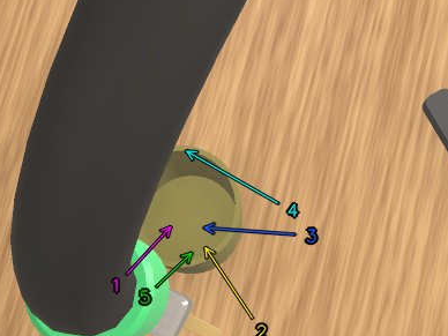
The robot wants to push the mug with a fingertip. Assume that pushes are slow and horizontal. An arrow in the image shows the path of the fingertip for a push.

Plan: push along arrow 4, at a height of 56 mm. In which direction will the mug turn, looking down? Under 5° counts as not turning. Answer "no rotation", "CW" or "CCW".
CCW
